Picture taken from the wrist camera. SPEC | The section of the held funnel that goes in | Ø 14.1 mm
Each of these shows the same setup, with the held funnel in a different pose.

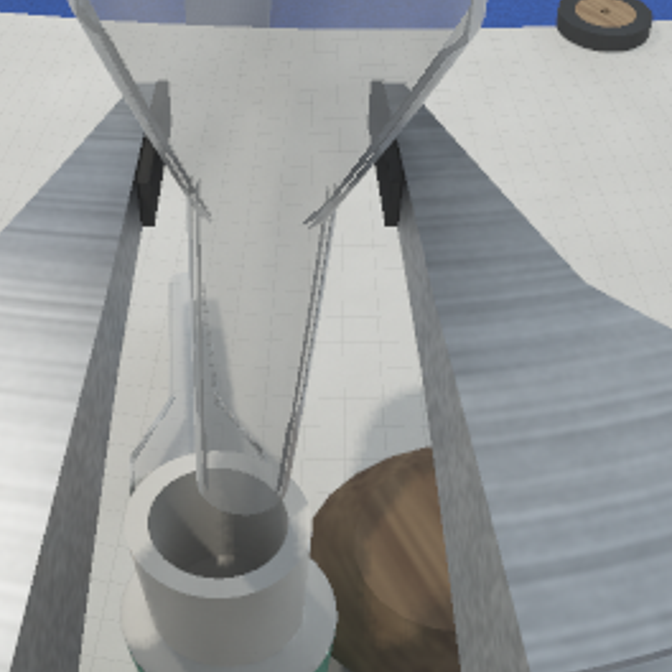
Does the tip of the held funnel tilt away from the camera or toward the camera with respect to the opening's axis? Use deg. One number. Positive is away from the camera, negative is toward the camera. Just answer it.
-6

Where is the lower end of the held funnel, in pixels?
[242, 480]

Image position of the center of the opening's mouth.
[217, 521]

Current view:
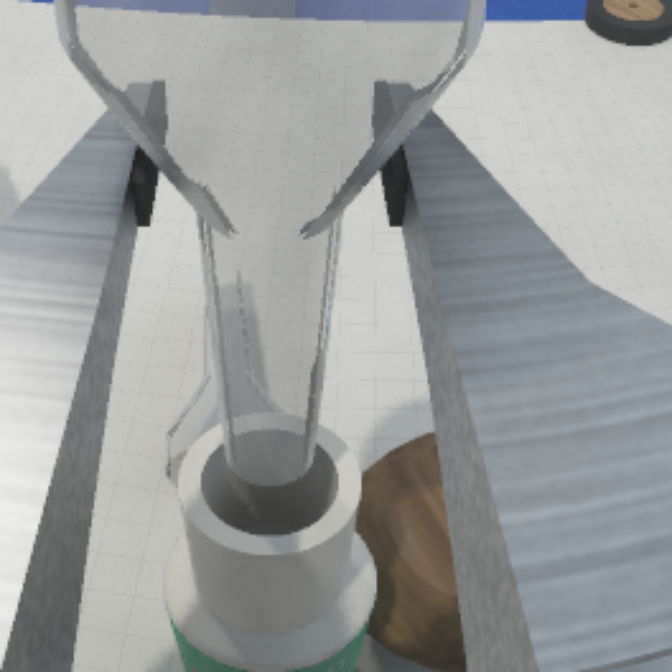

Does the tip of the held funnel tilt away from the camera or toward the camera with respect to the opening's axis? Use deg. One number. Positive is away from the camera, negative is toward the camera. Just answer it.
0

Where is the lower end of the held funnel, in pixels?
[269, 451]

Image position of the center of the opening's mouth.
[269, 480]

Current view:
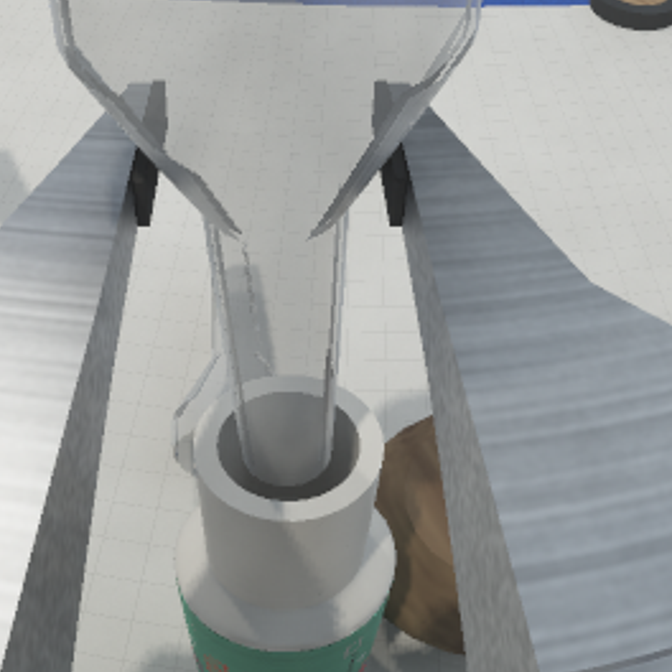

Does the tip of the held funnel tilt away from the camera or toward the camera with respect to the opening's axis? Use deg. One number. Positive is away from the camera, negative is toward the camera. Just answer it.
0

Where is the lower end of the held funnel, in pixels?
[286, 451]

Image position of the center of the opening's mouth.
[288, 444]

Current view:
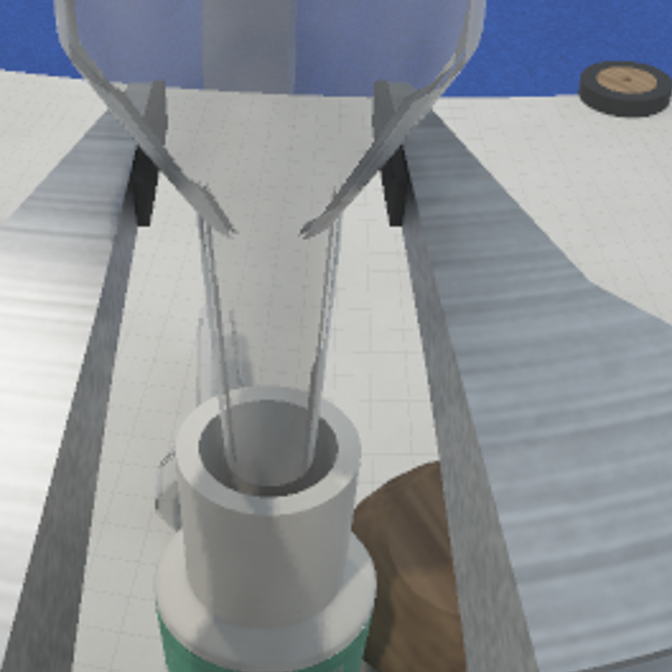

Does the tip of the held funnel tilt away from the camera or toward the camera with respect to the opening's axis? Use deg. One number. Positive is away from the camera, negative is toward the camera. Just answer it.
8

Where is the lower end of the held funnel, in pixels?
[269, 451]

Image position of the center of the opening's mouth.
[268, 446]

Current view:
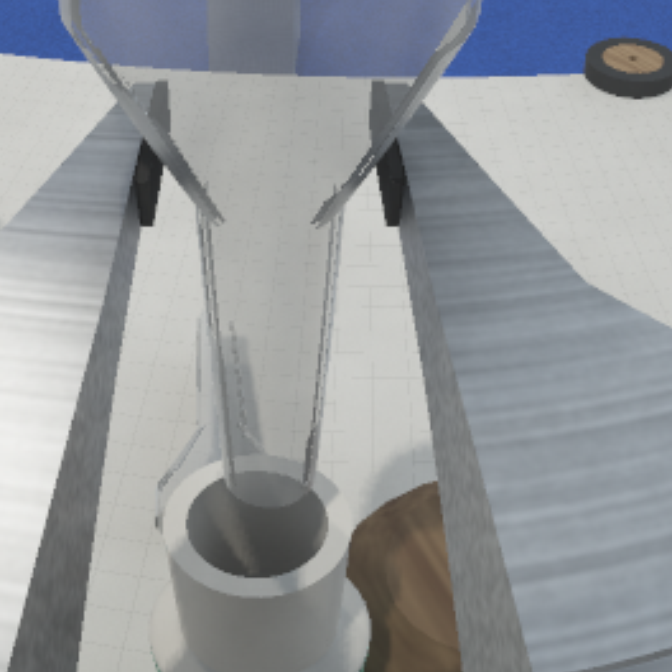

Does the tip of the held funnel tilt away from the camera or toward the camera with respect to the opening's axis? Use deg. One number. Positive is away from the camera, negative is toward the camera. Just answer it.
0

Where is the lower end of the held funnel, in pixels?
[269, 473]

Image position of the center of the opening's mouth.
[257, 522]

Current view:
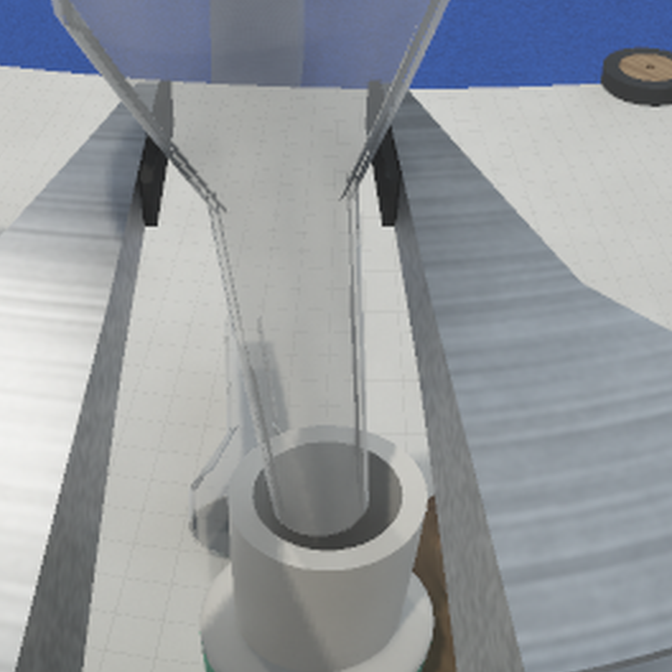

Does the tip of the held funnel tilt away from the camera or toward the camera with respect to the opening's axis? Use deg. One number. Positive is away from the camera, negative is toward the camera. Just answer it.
-3

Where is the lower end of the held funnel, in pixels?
[320, 501]

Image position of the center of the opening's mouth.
[327, 493]

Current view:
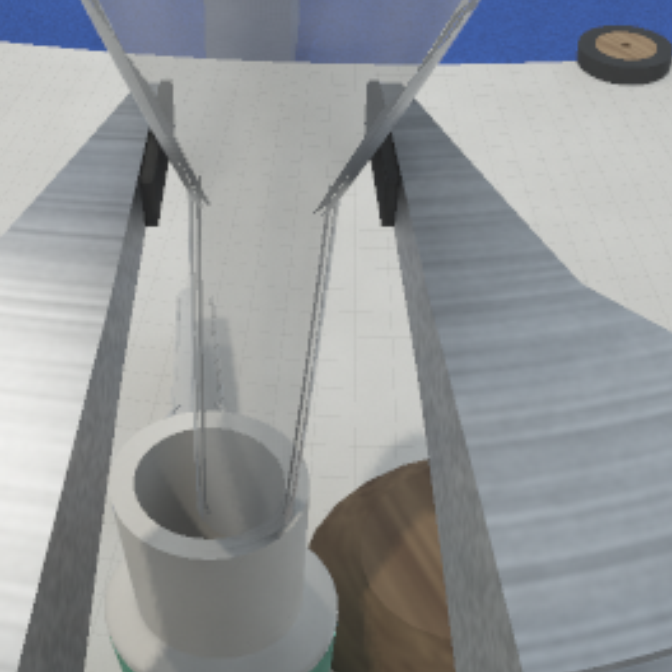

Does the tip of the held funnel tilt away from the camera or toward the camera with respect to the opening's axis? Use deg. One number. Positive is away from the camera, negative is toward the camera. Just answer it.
-6

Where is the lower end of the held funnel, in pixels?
[245, 504]

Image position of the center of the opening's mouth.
[208, 480]

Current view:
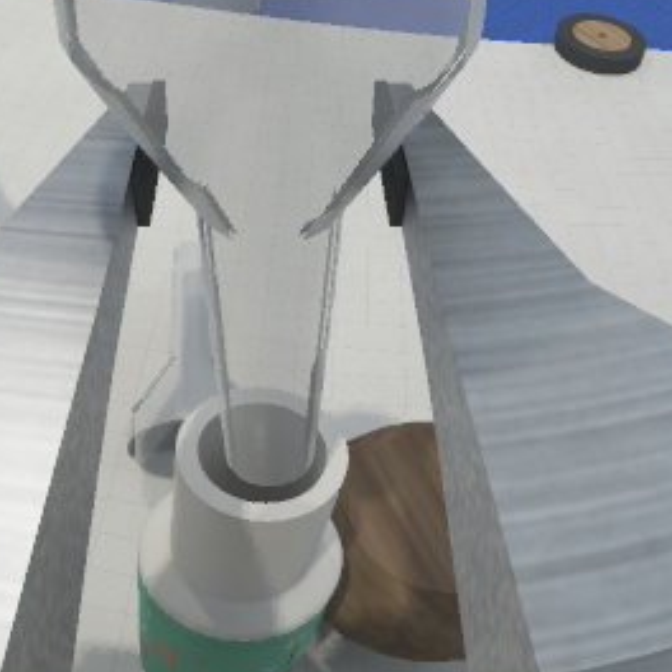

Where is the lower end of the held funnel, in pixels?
[269, 451]

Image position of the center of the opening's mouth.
[262, 451]
